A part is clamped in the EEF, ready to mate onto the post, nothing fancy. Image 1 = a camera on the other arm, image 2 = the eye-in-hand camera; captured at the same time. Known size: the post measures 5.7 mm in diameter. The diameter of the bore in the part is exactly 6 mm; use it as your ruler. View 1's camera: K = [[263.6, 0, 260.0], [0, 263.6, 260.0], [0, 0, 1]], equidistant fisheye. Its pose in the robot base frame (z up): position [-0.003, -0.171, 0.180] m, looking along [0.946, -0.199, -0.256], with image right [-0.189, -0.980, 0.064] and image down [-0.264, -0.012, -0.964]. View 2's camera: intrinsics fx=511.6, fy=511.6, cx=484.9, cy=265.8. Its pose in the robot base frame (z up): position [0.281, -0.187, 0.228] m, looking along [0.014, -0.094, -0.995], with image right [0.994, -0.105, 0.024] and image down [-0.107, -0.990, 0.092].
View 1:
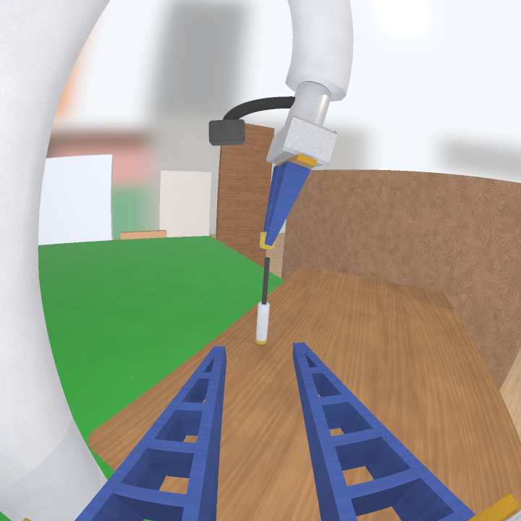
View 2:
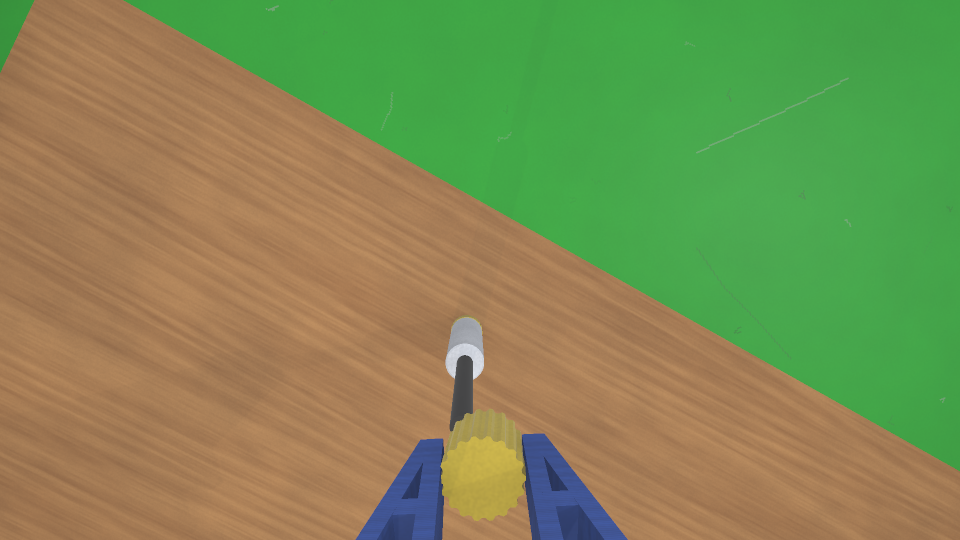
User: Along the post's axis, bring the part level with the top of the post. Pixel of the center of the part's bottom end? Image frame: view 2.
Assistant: [484, 425]
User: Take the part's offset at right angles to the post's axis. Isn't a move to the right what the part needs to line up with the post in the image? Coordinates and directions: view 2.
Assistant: No
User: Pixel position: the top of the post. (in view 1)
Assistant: [267, 257]
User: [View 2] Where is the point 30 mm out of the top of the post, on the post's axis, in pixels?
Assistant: [457, 493]
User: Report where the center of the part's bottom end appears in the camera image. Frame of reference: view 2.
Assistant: [485, 445]
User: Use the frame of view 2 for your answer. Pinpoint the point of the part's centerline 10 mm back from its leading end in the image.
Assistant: [483, 465]
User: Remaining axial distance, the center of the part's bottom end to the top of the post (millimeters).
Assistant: 11 mm
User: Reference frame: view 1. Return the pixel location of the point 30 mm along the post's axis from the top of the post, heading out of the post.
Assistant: [269, 231]
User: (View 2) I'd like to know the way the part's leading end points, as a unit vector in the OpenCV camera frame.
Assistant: [0.04, -0.05, 1.00]
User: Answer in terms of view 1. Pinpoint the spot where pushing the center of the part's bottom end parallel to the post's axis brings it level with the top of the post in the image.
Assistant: [266, 256]
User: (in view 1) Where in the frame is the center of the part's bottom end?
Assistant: [267, 247]
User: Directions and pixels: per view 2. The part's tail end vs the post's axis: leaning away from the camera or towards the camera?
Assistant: Towards
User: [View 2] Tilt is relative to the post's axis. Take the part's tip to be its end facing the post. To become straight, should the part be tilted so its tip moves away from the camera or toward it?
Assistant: It should be tilted so its tip moves toward the camera.
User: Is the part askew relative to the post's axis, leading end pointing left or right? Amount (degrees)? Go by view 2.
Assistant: 4° right
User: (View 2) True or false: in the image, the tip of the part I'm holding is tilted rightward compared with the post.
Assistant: True
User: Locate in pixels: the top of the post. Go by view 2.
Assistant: [461, 427]
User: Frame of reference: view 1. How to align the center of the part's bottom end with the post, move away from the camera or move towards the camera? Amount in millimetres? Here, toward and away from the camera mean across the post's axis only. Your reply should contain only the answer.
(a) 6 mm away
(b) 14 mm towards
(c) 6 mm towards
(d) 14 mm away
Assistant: c
